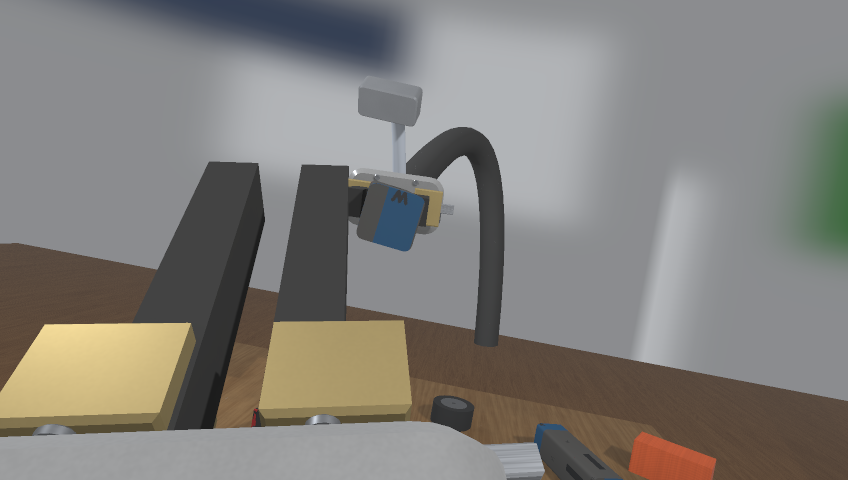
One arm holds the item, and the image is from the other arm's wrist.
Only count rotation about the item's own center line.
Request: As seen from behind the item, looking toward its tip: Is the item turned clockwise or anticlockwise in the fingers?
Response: anticlockwise

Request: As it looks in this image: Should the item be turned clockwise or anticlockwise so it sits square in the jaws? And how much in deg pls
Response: anticlockwise, 10 degrees

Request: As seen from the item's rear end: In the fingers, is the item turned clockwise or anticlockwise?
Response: anticlockwise
